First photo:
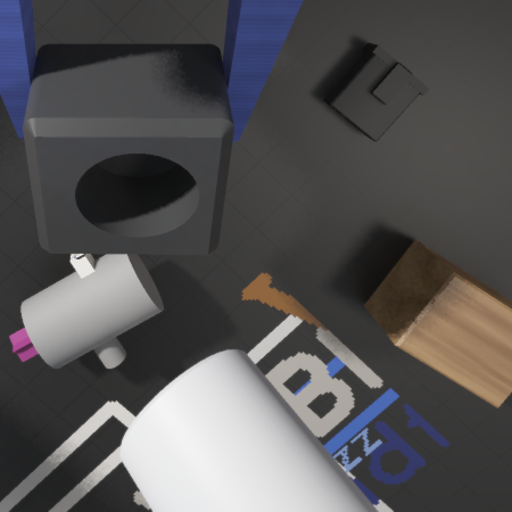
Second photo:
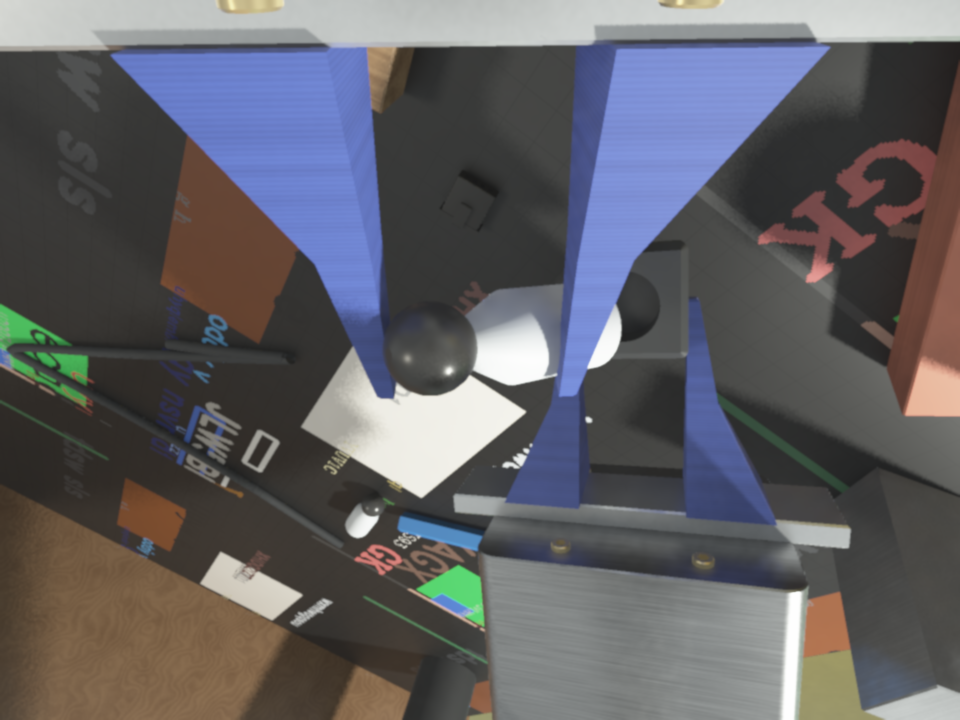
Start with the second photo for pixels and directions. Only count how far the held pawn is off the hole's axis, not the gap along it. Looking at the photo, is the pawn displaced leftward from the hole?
Yes
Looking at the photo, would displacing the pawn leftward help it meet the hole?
No
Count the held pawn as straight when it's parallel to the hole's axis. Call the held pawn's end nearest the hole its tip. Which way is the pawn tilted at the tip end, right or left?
Right
